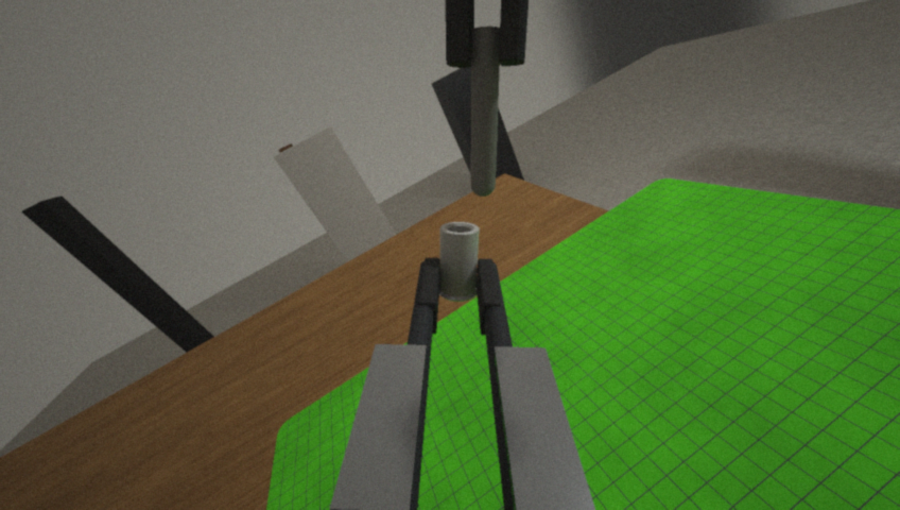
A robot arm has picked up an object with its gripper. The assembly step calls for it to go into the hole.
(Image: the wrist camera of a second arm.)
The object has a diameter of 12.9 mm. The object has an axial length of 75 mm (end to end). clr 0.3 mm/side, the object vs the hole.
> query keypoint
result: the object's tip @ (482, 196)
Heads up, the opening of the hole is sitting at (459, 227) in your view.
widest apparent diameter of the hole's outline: 25 px
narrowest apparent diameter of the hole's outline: 8 px
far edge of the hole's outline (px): (460, 223)
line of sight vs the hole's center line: 72°
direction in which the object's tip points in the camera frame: [0.02, 0.91, 0.41]
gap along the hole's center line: 16.7 mm
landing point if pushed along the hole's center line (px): (481, 226)
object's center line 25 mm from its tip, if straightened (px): (485, 147)
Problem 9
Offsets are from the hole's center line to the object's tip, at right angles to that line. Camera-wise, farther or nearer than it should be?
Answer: Farther
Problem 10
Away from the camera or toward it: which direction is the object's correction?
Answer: Toward the camera.
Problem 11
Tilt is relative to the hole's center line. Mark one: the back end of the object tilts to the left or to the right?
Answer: left
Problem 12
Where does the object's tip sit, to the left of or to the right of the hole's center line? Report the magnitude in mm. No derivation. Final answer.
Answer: 11.7 mm right
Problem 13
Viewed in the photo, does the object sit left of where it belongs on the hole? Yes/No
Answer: No
